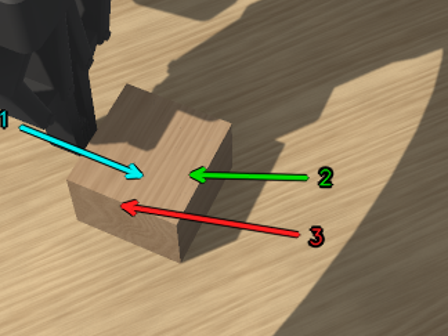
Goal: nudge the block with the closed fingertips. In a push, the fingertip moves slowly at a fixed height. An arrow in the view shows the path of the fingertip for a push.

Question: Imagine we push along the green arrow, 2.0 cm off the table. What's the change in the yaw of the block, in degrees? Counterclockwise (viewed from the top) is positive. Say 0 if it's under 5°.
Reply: 0
